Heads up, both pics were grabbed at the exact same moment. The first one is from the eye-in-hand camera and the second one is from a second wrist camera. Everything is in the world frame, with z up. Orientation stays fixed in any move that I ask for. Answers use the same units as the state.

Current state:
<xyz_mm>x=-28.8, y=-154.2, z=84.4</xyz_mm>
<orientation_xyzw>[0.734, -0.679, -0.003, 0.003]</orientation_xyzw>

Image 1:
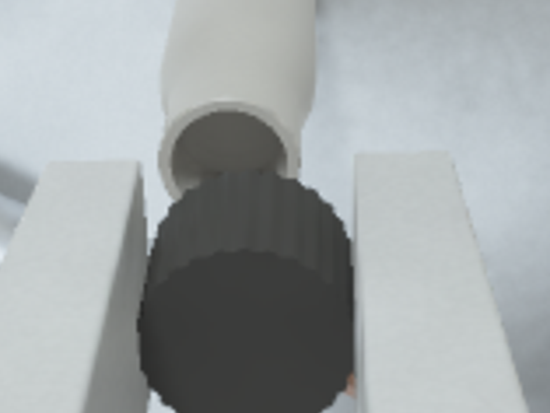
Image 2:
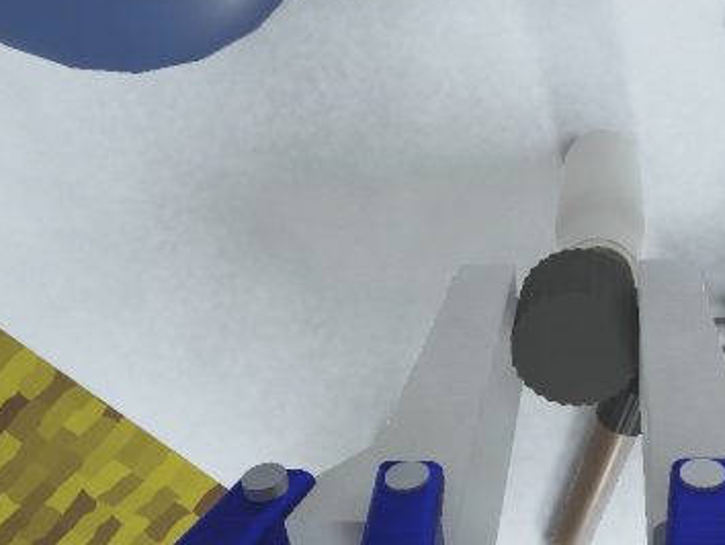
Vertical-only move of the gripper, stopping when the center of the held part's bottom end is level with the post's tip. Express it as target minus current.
x=0.0, y=0.0, z=-16.3
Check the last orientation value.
[0.734, -0.679, -0.003, 0.003]
